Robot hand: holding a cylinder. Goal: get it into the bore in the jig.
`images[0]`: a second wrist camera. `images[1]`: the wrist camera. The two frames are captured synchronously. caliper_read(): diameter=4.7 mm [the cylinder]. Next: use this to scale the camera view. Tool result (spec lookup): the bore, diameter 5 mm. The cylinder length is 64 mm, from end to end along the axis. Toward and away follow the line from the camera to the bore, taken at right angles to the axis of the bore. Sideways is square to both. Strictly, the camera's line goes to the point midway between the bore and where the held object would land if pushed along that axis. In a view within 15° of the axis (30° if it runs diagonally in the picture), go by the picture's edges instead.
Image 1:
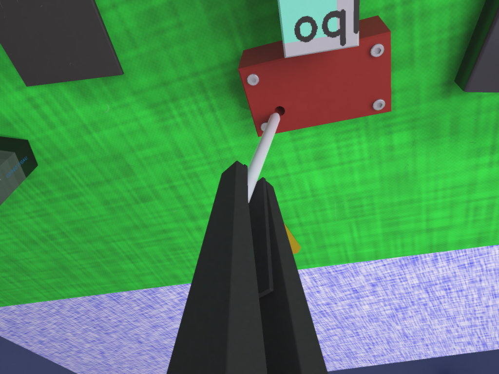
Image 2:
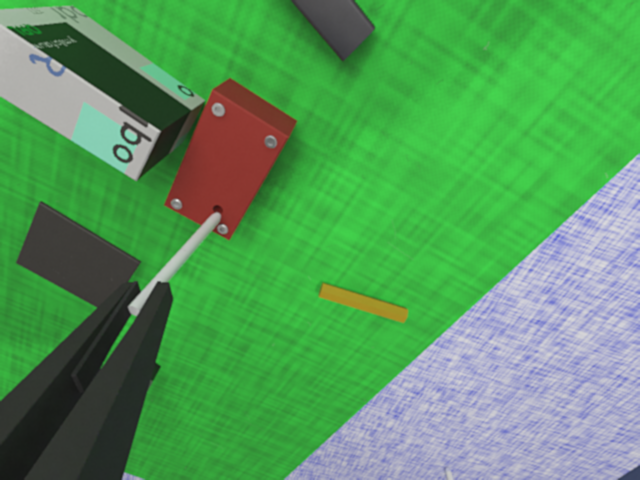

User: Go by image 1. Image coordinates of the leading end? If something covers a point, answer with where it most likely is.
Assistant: [275, 115]
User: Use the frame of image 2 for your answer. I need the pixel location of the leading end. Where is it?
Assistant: [217, 215]
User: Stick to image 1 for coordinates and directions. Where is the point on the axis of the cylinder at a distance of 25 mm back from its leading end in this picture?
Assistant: [265, 141]
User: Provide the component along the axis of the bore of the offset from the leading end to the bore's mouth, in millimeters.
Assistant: 1.3
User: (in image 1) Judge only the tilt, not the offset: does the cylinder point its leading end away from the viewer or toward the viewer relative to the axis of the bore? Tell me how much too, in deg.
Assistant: 4 degrees away
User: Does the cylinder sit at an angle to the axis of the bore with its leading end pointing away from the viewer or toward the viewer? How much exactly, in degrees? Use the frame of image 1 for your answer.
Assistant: 4 degrees away
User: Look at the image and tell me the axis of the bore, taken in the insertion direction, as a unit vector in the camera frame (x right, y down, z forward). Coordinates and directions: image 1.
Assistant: [0.09, -0.65, 0.75]
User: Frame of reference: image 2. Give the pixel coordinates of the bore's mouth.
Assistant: [217, 209]
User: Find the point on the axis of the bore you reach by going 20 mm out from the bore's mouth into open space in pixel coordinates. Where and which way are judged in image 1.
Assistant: [278, 133]
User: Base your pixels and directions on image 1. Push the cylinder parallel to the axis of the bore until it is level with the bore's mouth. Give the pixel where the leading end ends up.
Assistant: [276, 114]
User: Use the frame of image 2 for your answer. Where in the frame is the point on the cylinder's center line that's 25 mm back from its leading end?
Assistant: [190, 246]
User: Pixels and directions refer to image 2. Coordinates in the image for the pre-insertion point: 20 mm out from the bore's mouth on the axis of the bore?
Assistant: [203, 231]
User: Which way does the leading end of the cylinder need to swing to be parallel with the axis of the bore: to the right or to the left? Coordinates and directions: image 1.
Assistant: left
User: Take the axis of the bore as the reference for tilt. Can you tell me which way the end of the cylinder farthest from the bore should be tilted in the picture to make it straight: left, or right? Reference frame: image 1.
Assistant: Right
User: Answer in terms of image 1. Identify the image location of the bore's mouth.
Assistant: [279, 111]
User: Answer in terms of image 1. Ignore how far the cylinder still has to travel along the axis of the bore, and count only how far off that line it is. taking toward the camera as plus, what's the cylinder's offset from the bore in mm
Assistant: -1.8 mm
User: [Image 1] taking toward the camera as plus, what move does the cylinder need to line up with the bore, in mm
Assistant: +1.8 mm
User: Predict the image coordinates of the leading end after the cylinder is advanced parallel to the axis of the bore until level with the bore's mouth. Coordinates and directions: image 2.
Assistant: [218, 214]
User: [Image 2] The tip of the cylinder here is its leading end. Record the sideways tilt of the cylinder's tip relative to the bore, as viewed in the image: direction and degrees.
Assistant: Right, 5°
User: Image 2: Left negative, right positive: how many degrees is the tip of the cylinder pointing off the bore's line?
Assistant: 5°
